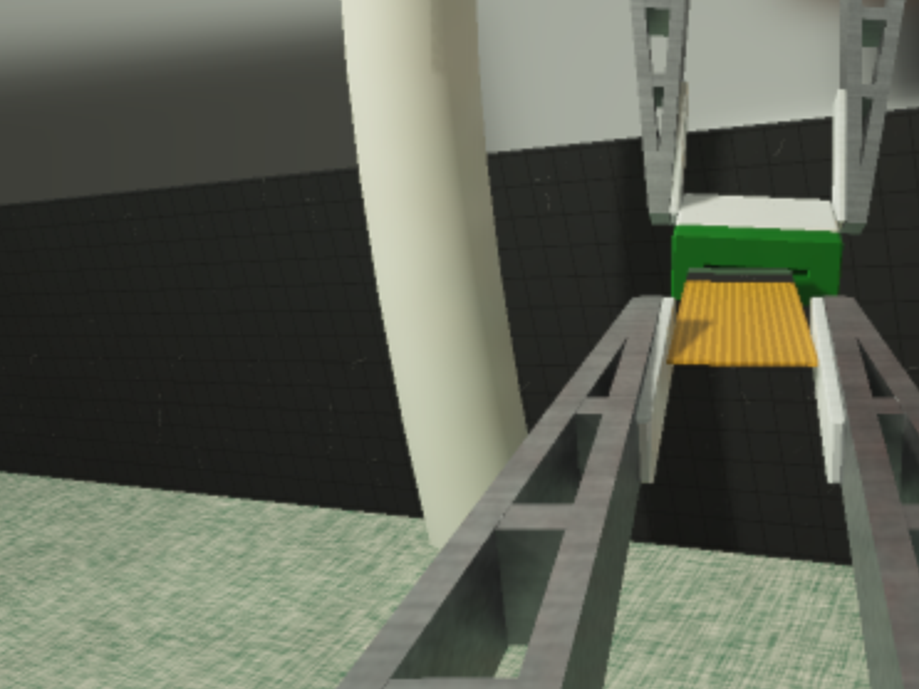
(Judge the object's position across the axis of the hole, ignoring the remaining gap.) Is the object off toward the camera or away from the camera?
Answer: toward the camera
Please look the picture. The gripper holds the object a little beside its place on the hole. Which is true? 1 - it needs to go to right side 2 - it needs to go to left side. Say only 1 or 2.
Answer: 1
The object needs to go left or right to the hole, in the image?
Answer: Right
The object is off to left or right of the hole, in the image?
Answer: Left
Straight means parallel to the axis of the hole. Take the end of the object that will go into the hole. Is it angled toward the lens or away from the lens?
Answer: Away from the lens
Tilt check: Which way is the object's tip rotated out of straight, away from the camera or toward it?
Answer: The tip is rotated 12° away from the camera.
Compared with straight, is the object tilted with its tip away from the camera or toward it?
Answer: It's tilted with its tip away from the camera.
